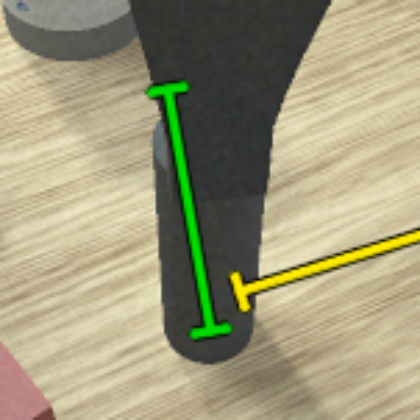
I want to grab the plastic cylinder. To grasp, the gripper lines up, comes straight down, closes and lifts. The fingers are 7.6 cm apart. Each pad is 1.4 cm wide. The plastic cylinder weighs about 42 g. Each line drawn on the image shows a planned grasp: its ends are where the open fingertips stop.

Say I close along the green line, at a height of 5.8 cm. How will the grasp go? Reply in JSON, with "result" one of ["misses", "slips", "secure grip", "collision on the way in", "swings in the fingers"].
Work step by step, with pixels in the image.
Open fingertips: (168, 89) and (210, 331)
Way in: clear.
The fingers overlap it by 2.5 cm from their tips.
Width at the pads: 2.6 cm
Once gripped, the pads press on it head-on.
Weight: about 42 g
Center of mass: (209, 243), 0.6 cm horizontally from the middle of where it's gripped
The pads can hold that.
Answer: {"result": "secure grip"}
